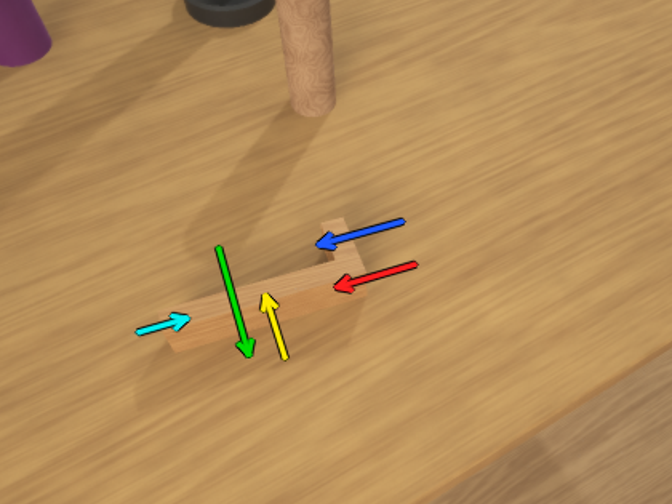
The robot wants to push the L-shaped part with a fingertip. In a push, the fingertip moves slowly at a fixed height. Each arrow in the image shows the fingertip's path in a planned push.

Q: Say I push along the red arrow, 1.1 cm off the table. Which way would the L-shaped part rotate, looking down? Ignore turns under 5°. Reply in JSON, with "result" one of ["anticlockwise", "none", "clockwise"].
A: {"result": "none"}
